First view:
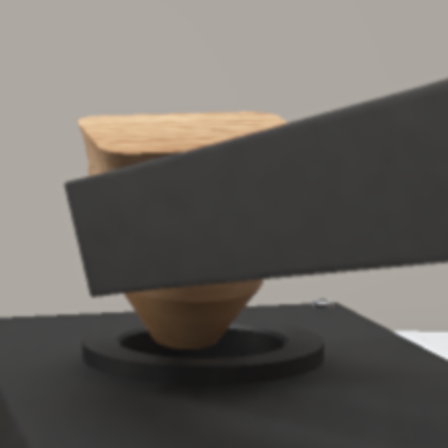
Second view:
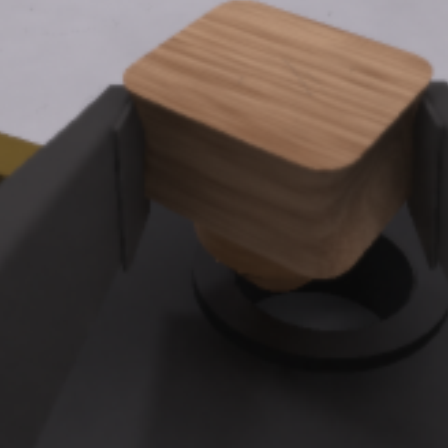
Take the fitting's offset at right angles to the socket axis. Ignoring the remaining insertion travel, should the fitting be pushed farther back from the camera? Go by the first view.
Yes.
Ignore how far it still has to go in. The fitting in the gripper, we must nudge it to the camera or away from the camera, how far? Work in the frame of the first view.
Away from the camera, 8 mm.
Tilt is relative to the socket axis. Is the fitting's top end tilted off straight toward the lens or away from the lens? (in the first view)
Toward the lens, 8 degrees.
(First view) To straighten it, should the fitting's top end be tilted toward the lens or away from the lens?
Away from the lens, 8 degrees.
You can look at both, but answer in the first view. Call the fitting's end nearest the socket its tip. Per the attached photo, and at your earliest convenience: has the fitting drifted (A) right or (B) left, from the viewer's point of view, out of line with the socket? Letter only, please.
B
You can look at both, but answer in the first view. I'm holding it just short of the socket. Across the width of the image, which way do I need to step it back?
To the right.
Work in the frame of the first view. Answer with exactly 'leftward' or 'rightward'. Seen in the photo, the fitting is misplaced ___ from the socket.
leftward
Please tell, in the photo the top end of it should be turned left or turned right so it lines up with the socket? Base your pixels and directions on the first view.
left
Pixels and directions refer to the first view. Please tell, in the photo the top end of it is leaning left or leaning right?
right
